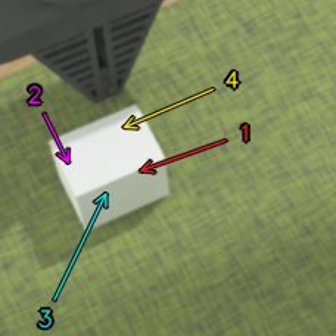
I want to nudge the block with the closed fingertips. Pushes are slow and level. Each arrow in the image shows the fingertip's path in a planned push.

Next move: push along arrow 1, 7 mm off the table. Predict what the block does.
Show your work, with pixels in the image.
The push goes from (225, 140) to (141, 170).
In the image, it goes mostly left.
The center of mass is at (110, 168). Projected to the push's height, it's at (113, 179).
The push's line passes through the center of mass.
Pushing left, through the center of mass, slides it with almost no turn.
Answer: It slides along with almost no turn.
